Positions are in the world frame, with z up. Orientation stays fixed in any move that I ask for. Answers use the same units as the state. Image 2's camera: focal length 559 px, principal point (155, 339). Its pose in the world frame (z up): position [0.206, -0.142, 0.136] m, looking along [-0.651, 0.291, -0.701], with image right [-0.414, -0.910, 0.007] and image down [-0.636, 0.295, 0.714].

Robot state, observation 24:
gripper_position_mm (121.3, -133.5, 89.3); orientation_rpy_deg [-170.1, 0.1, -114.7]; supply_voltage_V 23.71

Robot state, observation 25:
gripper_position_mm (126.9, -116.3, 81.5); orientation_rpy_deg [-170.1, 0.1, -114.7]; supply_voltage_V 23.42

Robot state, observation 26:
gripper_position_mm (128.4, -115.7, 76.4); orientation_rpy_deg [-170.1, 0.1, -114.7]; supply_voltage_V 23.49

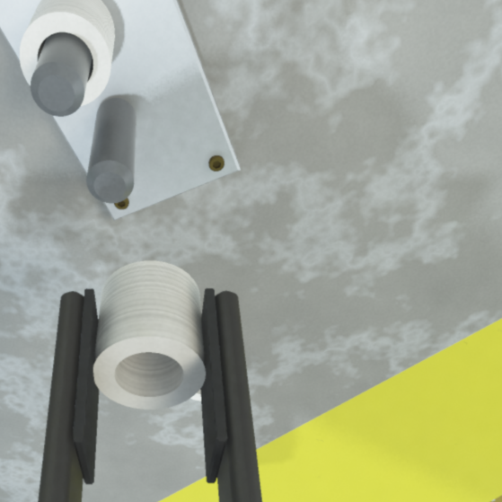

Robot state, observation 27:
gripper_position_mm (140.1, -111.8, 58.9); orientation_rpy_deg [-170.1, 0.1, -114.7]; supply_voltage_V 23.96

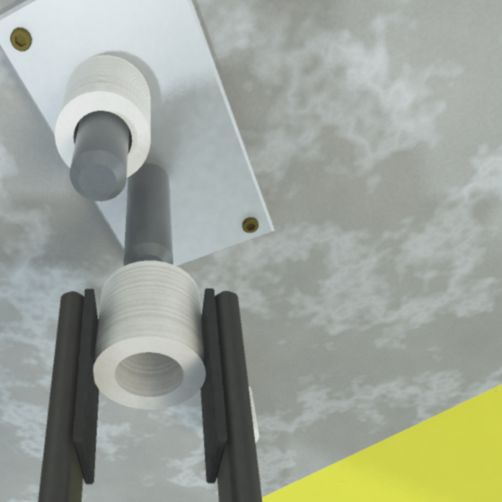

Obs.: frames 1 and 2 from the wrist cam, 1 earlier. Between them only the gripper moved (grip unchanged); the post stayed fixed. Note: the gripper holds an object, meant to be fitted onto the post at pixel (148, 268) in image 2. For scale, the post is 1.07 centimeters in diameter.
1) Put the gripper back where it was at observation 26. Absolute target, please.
(128.4, -115.7, 76.4)

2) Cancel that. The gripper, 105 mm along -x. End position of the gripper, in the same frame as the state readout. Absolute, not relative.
(35.1, -111.8, 58.9)

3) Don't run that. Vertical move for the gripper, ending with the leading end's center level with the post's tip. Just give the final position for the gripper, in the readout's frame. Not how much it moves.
(140.1, -111.8, 49.0)
